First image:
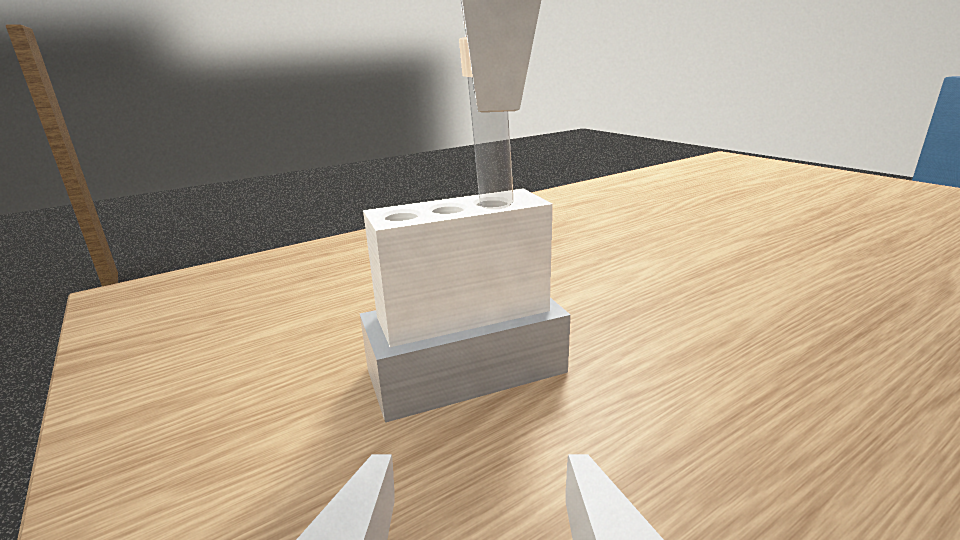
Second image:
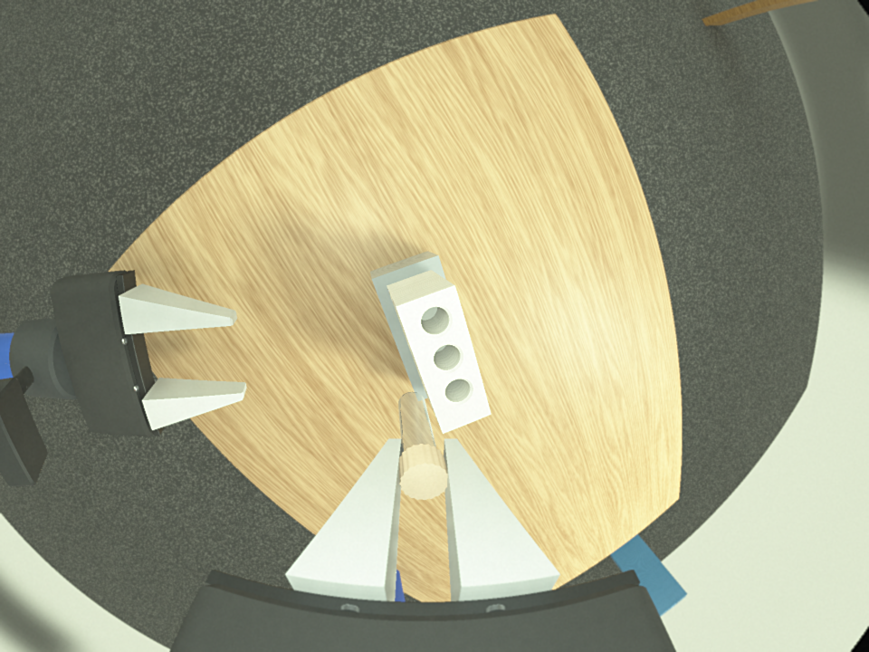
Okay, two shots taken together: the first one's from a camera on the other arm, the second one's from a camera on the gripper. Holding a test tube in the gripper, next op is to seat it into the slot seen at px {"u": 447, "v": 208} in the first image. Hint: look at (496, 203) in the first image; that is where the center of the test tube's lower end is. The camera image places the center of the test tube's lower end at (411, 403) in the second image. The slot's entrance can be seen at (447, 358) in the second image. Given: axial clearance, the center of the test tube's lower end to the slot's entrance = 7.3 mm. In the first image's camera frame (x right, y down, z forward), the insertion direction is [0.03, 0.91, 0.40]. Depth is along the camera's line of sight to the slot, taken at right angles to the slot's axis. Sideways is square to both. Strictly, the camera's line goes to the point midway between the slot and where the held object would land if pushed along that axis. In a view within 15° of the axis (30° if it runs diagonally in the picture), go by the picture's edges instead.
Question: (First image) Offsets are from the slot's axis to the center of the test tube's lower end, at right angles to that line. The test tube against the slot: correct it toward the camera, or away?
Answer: away

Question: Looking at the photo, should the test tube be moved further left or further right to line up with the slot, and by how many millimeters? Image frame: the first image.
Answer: Further left, 22 mm

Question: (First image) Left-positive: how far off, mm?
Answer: -22 mm

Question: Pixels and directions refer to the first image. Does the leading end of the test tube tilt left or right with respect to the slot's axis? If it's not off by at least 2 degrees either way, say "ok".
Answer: Right

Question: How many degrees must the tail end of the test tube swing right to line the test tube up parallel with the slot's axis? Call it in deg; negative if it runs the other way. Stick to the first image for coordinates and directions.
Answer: 3

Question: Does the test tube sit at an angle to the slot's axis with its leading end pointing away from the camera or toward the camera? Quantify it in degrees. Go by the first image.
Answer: Away, 5 degrees

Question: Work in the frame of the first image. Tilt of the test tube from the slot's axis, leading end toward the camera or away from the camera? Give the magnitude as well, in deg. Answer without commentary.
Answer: Away, 5 degrees

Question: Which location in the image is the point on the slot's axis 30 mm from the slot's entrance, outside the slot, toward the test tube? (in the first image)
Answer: (443, 143)

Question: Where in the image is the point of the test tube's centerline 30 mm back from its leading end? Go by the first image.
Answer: (491, 133)

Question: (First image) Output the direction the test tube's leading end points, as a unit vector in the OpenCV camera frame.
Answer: [0.09, 0.87, 0.48]

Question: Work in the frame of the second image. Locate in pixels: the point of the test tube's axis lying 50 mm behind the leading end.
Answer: (420, 458)

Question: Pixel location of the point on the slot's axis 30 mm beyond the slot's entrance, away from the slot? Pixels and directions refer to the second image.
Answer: (464, 383)

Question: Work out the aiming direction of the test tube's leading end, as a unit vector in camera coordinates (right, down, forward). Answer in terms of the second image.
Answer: [-0.10, -0.23, 0.97]

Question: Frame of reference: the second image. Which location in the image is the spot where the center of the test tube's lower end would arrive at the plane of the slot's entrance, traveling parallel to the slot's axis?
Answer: (409, 396)

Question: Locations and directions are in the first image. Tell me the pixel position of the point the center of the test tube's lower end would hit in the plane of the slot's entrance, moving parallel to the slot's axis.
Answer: (497, 219)
